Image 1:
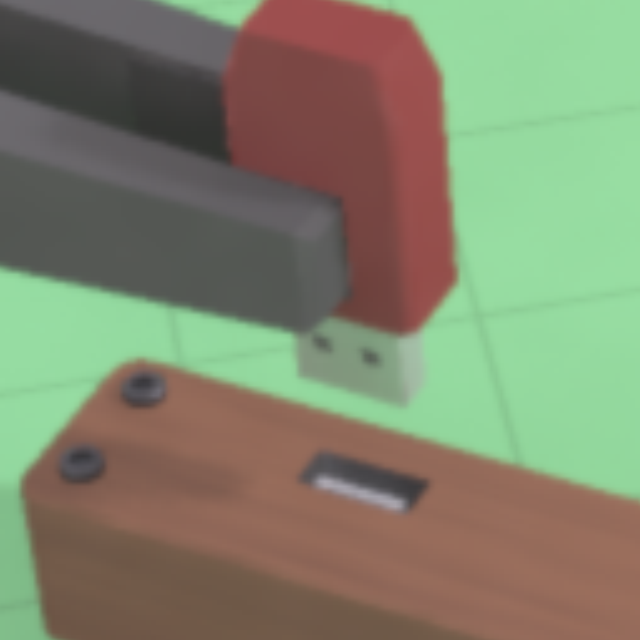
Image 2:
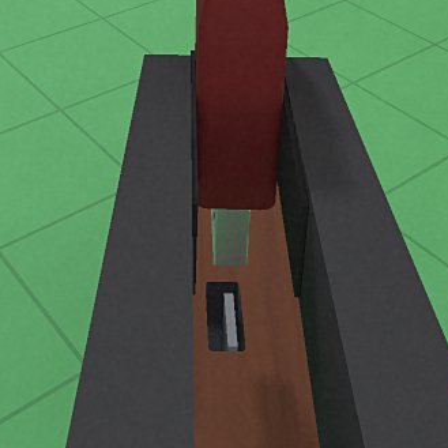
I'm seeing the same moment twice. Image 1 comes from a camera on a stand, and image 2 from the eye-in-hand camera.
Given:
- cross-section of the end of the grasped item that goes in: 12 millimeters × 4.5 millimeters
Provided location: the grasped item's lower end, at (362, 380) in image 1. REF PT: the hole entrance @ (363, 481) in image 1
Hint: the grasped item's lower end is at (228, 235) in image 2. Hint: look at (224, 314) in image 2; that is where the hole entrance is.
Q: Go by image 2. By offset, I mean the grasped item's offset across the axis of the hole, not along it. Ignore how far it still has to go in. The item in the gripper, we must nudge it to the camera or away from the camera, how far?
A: To the camera, 1.0 mm.

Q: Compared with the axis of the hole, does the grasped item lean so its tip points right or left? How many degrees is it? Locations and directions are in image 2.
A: 0.0°

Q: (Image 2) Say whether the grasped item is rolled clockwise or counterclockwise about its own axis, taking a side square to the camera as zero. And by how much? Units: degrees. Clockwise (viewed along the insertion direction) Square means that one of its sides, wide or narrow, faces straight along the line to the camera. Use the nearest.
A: counterclockwise, 4.4°
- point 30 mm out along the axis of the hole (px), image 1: (340, 249)
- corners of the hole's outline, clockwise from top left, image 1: (319, 448), (432, 481), (408, 514), (294, 481)
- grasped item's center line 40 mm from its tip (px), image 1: (330, 52)
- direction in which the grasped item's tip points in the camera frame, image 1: [-0.02, 0.80, 0.61]
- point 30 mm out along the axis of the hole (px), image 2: (232, 143)
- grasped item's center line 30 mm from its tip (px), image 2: (237, 48)
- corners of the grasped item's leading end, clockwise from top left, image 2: (210, 205), (241, 206), (247, 267), (213, 267)
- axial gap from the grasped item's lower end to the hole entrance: 13.8 mm
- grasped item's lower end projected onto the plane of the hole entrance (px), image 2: (224, 309)
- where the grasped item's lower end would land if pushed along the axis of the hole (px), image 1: (372, 484)

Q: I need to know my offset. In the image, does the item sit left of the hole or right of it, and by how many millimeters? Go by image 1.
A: Right of it, 0.8 mm

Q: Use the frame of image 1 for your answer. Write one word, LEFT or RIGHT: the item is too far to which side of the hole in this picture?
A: RIGHT
